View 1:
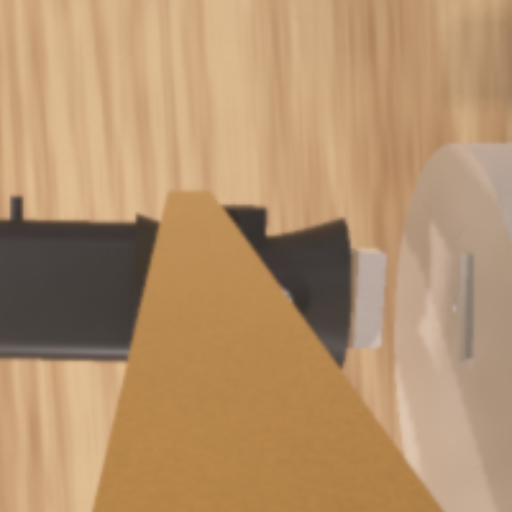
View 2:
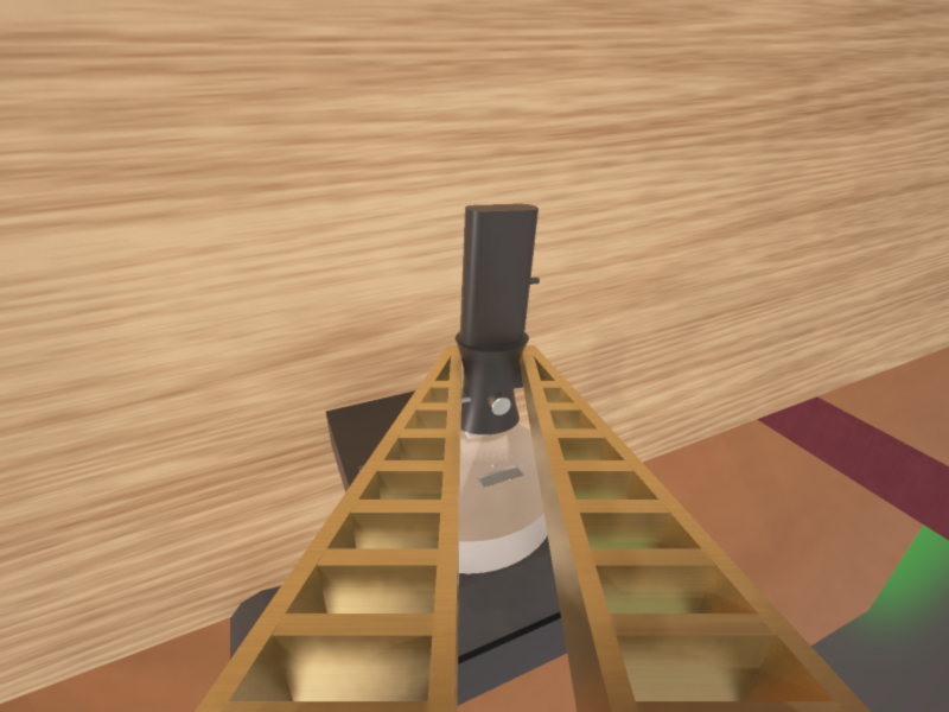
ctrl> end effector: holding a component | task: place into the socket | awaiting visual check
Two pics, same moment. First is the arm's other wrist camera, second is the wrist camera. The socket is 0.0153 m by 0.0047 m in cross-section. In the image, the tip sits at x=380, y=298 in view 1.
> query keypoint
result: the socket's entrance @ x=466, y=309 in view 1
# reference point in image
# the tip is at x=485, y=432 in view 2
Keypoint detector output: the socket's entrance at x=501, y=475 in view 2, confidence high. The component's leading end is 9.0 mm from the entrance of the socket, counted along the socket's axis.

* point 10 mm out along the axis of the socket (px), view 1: x=396, y=310
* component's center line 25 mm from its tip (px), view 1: x=220, y=294
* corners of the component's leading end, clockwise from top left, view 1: x=380, y=251, x=386, y=254, x=380, y=346, x=374, y=340
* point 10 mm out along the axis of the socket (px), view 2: x=502, y=453
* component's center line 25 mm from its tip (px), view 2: x=489, y=373
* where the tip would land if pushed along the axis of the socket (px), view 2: x=484, y=451
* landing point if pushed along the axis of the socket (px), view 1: x=438, y=297
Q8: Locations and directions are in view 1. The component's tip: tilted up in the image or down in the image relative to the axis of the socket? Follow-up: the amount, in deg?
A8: 3 degrees down
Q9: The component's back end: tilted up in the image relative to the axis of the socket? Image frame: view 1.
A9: yes
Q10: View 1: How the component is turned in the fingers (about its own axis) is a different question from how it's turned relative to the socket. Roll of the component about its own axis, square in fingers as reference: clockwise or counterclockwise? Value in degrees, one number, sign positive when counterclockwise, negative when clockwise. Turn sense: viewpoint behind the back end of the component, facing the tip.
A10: +20
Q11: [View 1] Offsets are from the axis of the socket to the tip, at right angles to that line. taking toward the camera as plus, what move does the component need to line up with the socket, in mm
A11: +14 mm
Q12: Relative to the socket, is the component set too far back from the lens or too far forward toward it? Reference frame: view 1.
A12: Too far back from the lens, 14 mm.
